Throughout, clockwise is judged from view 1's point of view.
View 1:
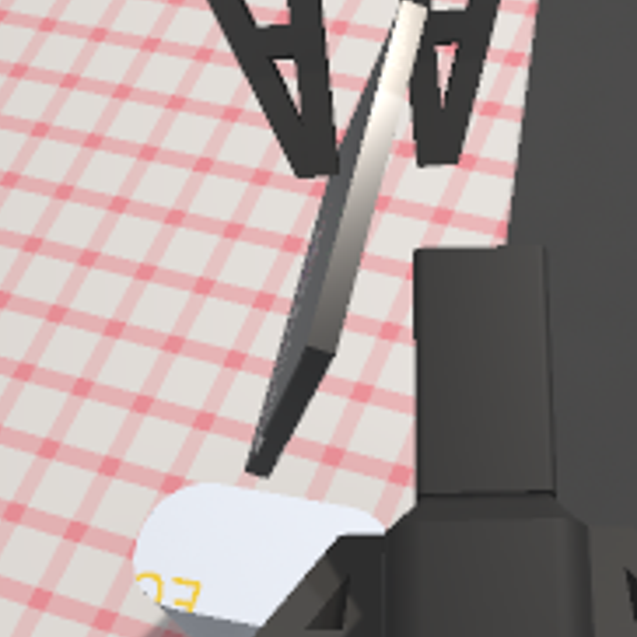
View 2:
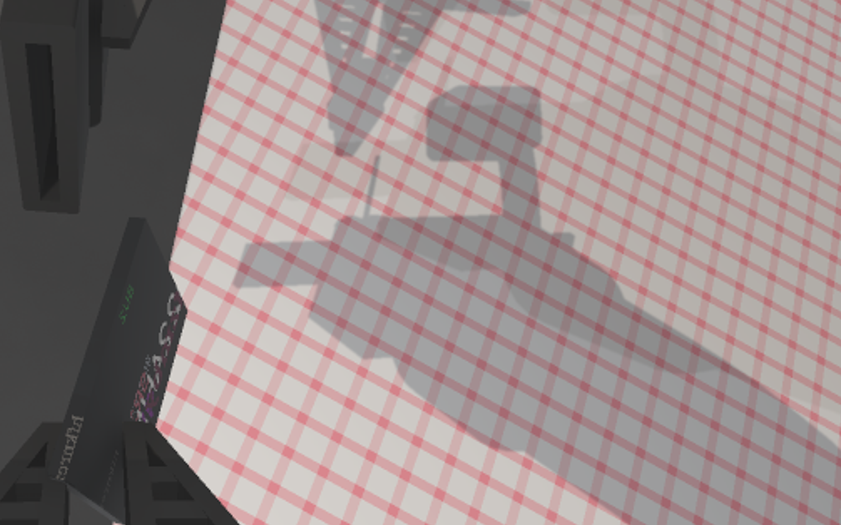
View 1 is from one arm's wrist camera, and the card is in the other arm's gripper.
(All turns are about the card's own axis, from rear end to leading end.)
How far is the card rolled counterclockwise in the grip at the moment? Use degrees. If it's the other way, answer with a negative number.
-19
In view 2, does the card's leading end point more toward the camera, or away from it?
away
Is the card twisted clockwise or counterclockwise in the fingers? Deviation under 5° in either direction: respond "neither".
clockwise
